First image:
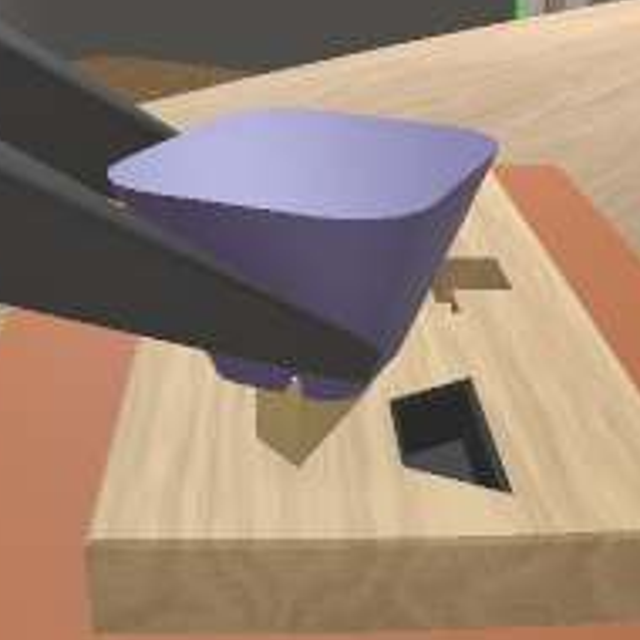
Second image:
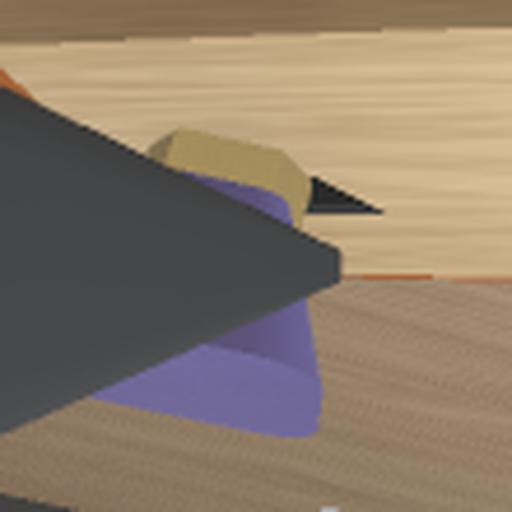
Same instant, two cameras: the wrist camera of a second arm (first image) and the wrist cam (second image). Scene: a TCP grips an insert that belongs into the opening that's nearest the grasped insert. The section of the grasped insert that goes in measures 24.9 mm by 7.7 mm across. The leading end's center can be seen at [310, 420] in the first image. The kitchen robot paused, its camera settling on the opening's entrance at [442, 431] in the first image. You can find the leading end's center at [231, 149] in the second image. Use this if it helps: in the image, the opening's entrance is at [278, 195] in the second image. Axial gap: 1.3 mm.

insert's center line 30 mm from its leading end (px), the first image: [313, 196]
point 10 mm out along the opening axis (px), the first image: [447, 360]
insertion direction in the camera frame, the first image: [-0.02, 0.93, 0.36]
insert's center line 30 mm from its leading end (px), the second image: [173, 341]
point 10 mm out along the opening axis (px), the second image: [263, 253]
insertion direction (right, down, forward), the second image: [0.15, -0.87, 0.47]
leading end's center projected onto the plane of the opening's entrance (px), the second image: [234, 141]
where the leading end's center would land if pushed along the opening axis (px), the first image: [310, 429]

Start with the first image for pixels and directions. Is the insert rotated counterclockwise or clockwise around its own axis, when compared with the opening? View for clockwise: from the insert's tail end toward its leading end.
clockwise

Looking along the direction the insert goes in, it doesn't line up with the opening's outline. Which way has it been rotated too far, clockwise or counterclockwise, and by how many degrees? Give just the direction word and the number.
clockwise 26

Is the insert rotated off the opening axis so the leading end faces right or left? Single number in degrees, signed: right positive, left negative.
0

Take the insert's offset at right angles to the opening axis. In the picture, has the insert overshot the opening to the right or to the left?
It has overshot to the left.
